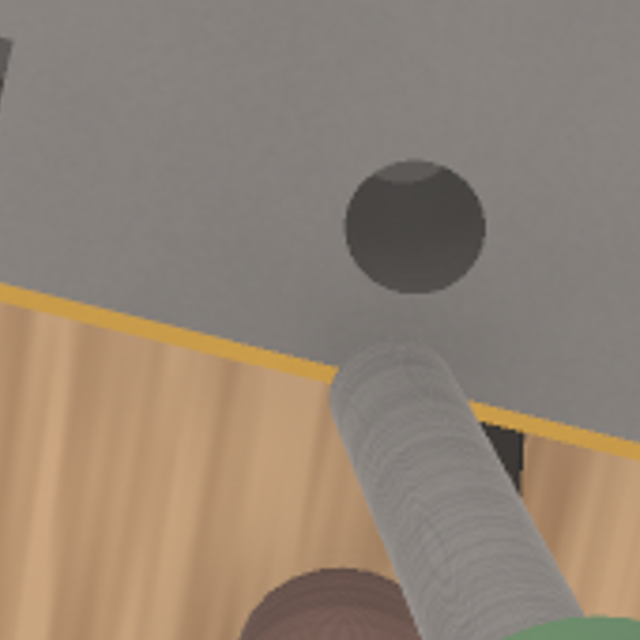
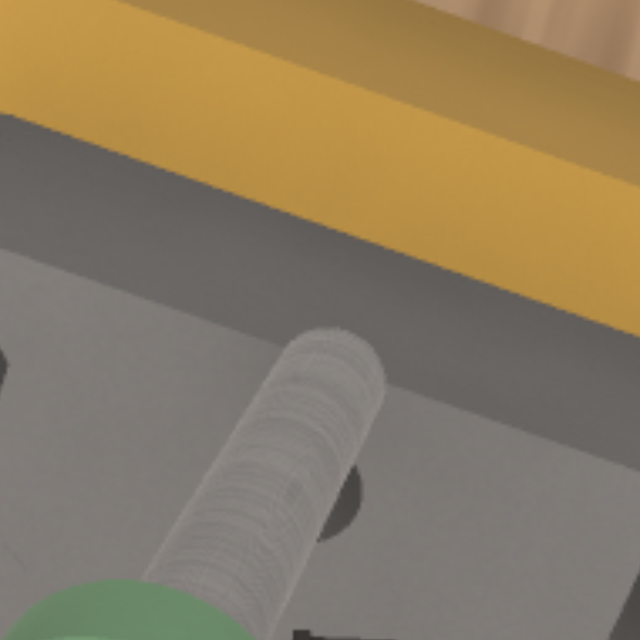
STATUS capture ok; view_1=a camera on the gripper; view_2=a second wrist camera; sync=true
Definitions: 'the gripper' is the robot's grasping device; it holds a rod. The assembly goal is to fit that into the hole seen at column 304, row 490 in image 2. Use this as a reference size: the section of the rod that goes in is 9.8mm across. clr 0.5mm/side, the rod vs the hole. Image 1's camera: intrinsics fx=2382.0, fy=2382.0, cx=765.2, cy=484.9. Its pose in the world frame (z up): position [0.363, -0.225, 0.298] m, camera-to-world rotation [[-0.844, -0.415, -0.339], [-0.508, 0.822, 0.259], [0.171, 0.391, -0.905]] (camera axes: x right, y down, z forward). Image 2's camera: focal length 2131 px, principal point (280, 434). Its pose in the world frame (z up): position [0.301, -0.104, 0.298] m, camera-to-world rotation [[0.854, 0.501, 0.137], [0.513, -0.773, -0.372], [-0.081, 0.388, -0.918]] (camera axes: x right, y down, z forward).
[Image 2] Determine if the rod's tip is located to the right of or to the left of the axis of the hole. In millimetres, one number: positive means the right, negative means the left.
0.8
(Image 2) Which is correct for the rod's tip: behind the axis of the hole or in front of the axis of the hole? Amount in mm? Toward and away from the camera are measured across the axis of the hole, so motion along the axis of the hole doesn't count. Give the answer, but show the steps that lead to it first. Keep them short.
Image 2: tip at (331, 380), hole at (304, 490)
Image 1: tip at (392, 396), hole at (415, 228)
Let g be the gap along the axis, d the offset away from image 2's camera, and s the offset to the right in image 2
s ≈ 0.8 mm
In image 2 it looks -10.0 mm out along the axis: 0.42 g + 0.91 d = -10.0
In image 1 it looks 12.7 mm out along the axis: 0.29 g - 0.94 d - 0.2 s = 12.7
Solving: g = 3.5 mm, d = -12.6 mm
Final answer: in front, 12.6 mm
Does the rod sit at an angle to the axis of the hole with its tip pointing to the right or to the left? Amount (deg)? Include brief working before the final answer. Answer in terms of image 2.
Tip at (331, 380)
30 mm back along its center line: (253, 520)
If it were straight, that would be at (307, 525)
The difference has a component of 53.6 px to the left
At about 13.28 px/mm, that's 53.6 / 13.28 = 4.0 mm
Its rear end leans asin(4.0 / 30) = 8° that way, so its tip points to the right
Final answer: right, 8°
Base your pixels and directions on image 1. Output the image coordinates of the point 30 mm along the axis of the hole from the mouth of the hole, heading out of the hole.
(432, 361)
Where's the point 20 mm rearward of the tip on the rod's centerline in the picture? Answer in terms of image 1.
(439, 496)
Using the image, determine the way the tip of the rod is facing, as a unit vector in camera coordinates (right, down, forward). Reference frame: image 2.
[0.22, -0.38, 0.90]
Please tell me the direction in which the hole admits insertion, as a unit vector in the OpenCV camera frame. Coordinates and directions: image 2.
[0.08, -0.39, 0.92]
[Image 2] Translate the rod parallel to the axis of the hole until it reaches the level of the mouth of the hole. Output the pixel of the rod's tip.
(333, 365)
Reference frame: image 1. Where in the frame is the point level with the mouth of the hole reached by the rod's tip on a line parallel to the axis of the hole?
(391, 380)
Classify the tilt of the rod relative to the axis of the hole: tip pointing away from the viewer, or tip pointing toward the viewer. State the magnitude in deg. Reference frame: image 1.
toward, 1°
